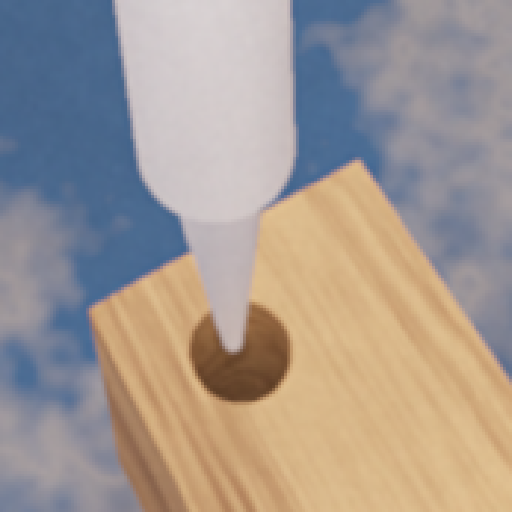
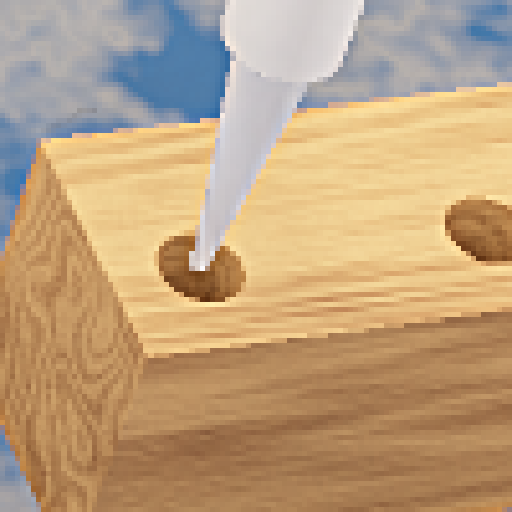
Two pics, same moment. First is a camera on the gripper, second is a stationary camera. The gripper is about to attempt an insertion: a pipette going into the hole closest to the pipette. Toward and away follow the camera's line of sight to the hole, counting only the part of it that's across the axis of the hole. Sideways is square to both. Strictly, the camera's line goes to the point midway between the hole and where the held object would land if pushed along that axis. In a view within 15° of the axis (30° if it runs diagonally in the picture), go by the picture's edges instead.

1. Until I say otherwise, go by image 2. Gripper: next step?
Shift the pipette 1 mm to the far side. Then push it straight in.
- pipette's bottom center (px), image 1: [232, 342]
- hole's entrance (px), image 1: [240, 350]
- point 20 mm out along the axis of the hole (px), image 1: [232, 253]
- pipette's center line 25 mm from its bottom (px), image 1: [221, 216]
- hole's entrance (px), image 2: [200, 267]
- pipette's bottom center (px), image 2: [199, 264]
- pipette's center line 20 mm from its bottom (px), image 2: [243, 143]
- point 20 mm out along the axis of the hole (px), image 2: [244, 147]
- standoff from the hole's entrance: 1 mm
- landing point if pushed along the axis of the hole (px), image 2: [196, 272]
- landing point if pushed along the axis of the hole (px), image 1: [232, 347]
